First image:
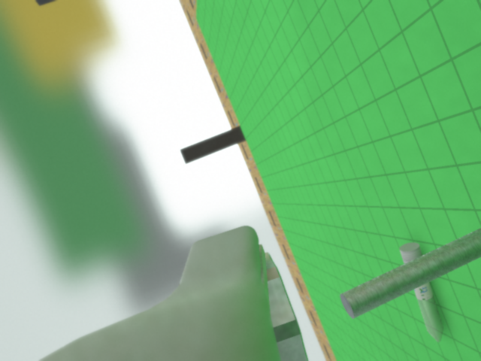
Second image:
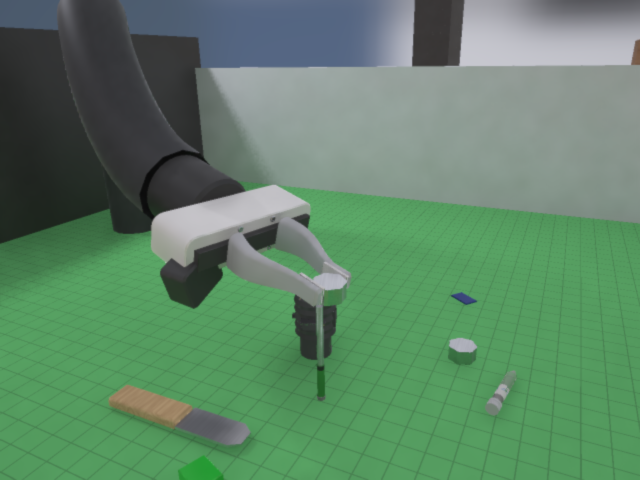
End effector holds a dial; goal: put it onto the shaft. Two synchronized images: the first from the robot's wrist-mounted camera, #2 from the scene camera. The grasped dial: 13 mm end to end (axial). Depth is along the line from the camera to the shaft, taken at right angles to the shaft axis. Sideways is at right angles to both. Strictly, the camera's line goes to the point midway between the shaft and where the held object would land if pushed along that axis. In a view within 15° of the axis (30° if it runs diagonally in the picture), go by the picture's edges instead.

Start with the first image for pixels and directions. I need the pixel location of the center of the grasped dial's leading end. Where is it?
[287, 307]
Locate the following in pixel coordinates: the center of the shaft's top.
[347, 306]
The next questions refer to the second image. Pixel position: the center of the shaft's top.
[319, 305]
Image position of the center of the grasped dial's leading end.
[329, 297]
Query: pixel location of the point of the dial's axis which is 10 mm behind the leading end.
[329, 285]
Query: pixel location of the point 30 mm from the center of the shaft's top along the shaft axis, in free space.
[318, 268]
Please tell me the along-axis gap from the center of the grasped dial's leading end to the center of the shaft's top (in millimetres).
9.8
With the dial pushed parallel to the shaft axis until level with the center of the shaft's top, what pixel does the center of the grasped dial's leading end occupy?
[329, 309]
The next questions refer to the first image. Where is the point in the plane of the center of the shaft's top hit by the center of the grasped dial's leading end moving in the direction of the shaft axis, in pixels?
[328, 288]
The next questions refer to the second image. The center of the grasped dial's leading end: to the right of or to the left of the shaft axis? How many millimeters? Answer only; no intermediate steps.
7.2 mm right
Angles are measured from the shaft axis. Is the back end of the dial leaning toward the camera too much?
Yes
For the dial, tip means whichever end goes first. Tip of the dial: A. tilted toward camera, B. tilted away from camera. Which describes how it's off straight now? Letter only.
B
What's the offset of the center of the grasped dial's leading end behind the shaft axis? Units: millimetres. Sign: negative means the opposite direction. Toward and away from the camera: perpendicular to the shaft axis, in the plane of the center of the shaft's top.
-5.3
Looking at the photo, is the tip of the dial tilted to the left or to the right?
To the left.
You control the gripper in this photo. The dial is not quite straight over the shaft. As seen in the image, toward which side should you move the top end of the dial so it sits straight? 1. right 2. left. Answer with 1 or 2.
2
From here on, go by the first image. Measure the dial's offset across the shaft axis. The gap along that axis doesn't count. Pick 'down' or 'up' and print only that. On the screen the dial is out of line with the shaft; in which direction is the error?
up
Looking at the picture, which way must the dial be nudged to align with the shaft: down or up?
Down
